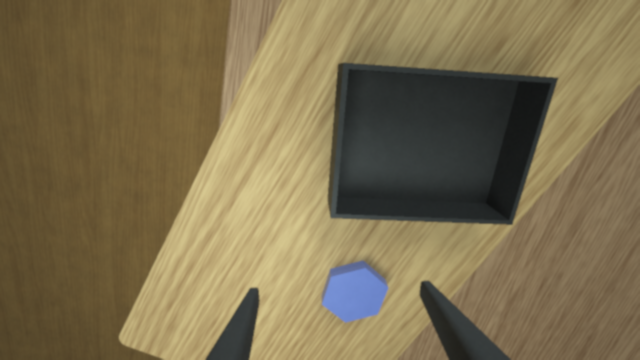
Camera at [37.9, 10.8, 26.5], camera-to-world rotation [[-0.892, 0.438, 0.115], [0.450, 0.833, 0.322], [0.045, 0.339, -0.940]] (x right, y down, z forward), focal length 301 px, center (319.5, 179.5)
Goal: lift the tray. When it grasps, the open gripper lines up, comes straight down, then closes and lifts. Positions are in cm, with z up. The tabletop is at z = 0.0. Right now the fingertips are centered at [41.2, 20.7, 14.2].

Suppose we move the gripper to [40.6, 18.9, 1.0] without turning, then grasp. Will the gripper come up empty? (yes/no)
no
